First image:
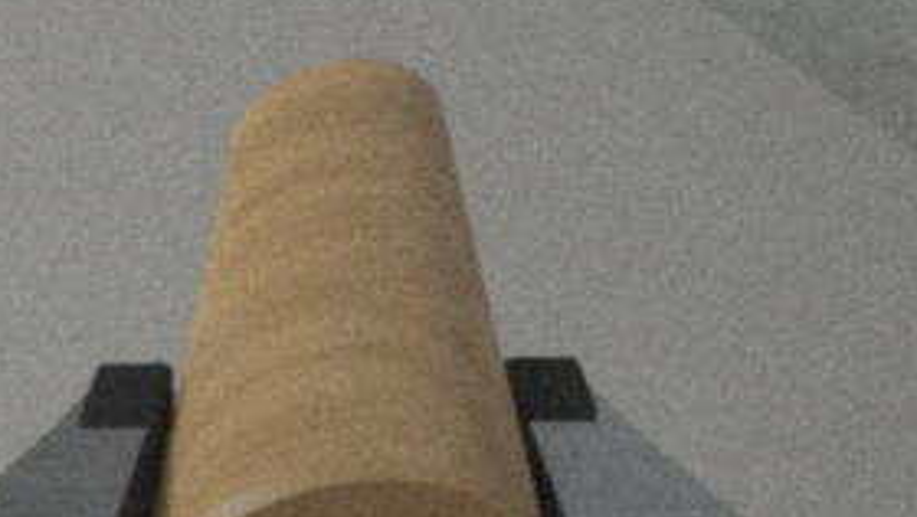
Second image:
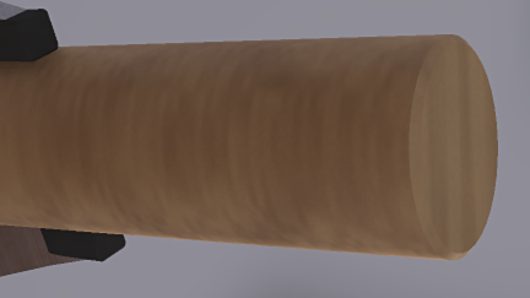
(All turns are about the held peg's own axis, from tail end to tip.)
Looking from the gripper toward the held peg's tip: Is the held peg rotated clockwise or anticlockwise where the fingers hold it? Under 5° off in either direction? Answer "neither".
anticlockwise

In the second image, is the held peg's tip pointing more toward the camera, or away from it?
toward

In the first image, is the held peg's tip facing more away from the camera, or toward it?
away
